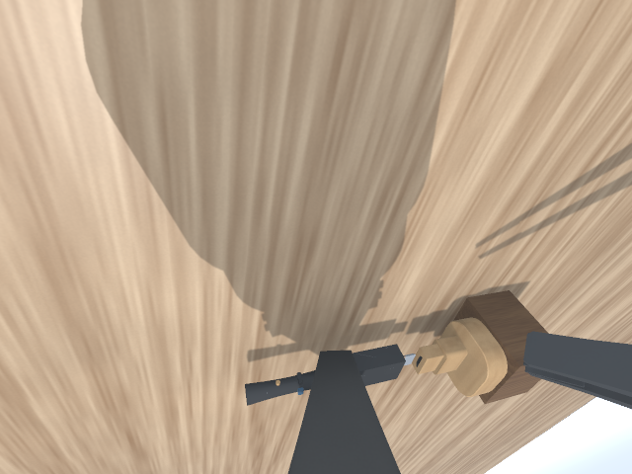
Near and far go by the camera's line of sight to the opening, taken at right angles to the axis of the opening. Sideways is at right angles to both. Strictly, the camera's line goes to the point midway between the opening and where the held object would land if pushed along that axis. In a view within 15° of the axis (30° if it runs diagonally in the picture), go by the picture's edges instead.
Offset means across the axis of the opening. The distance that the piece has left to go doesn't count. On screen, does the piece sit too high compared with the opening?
Yes
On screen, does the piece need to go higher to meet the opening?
No
